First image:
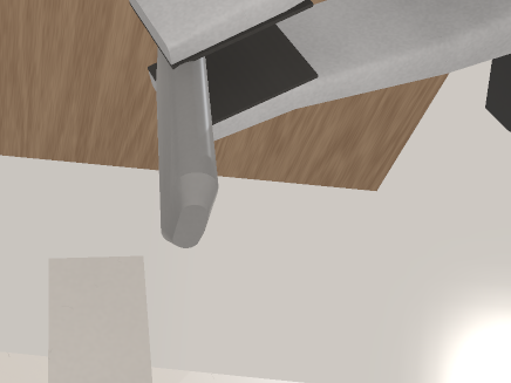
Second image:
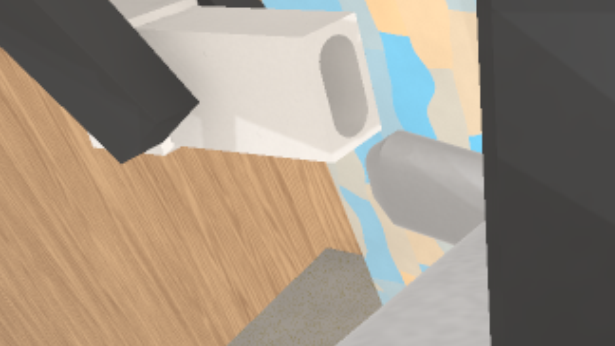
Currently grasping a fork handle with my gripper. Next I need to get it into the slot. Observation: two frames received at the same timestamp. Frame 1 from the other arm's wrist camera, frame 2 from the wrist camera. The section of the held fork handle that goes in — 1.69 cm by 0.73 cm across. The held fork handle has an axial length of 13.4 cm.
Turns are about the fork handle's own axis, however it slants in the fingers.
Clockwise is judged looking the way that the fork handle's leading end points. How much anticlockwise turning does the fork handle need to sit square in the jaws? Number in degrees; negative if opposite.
-22
